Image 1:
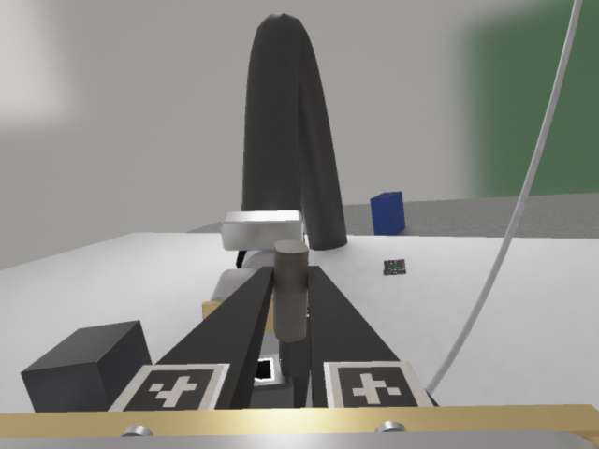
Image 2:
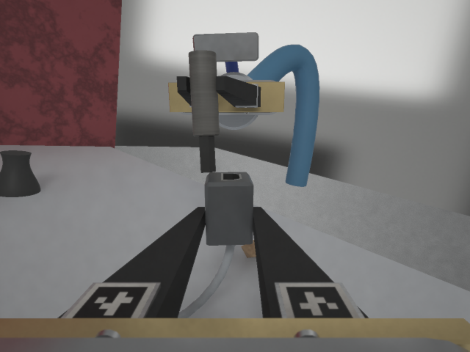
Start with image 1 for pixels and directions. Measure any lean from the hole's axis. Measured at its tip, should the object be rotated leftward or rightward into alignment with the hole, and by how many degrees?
Rightward, 1.8°

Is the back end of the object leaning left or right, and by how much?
Right, 1.8°

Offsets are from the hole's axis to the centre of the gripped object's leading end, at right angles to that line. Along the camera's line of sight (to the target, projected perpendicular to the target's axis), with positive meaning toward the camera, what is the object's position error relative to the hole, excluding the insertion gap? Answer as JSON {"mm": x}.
{"mm": 3.3}

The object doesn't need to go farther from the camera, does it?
Yes, it does.

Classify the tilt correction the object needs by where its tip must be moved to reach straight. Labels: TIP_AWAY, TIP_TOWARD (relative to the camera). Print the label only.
TIP_TOWARD

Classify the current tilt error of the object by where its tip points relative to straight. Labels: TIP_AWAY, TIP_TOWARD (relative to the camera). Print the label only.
TIP_AWAY

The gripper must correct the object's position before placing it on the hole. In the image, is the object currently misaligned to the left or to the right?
To the right
